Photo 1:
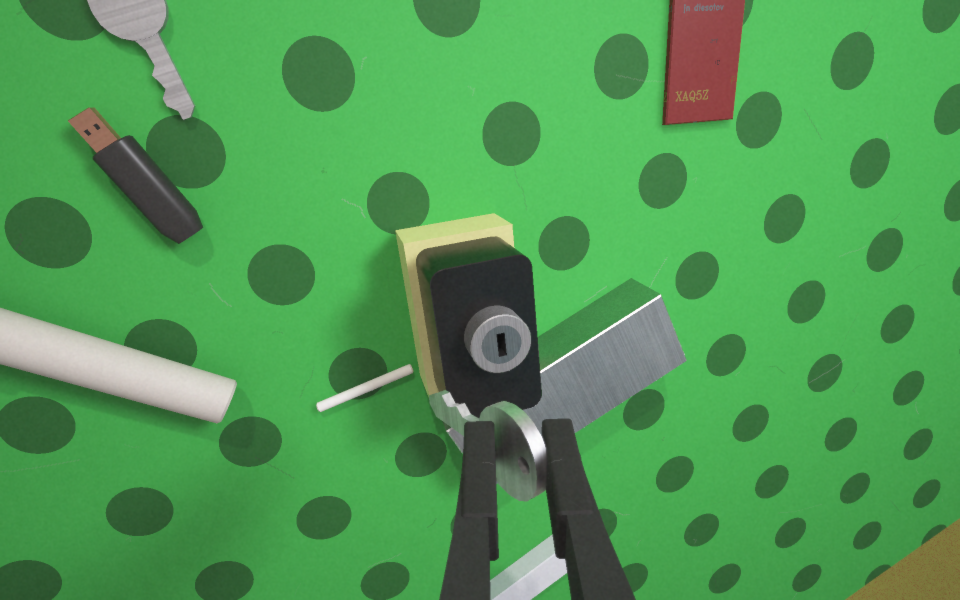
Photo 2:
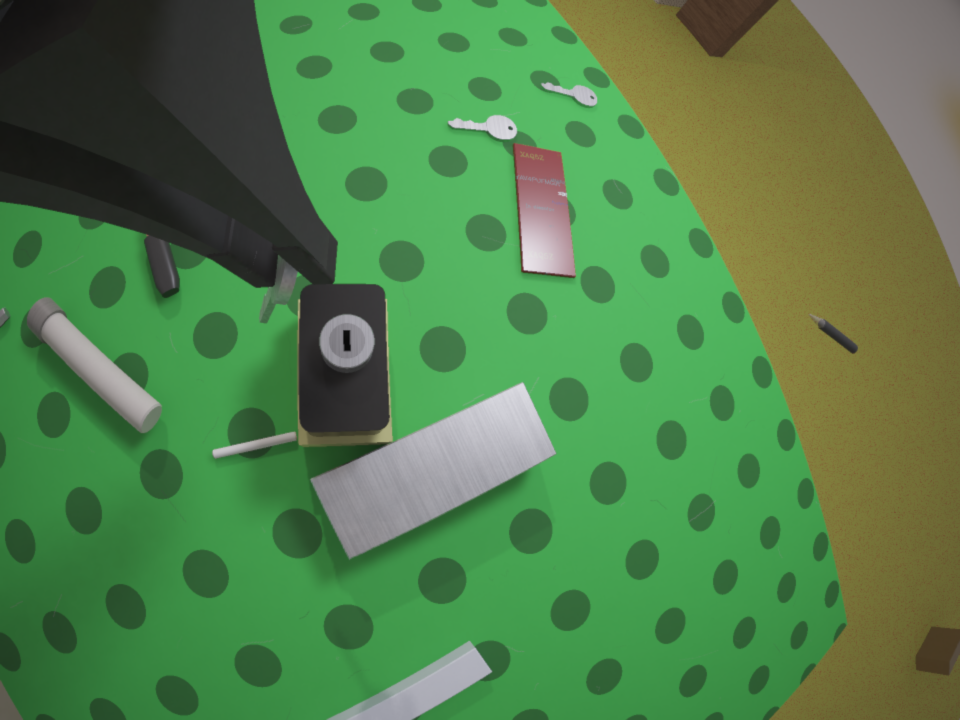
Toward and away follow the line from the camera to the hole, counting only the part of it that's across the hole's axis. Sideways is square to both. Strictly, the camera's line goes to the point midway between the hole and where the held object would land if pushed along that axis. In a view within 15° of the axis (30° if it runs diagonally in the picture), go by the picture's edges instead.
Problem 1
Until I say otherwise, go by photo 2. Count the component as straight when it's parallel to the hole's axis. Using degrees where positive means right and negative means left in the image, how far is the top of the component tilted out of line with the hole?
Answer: 19°
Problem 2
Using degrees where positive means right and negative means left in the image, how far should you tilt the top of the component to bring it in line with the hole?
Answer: -19°
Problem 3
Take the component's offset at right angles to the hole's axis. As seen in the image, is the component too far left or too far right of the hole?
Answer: Too far left
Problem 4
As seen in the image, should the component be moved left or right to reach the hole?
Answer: Right
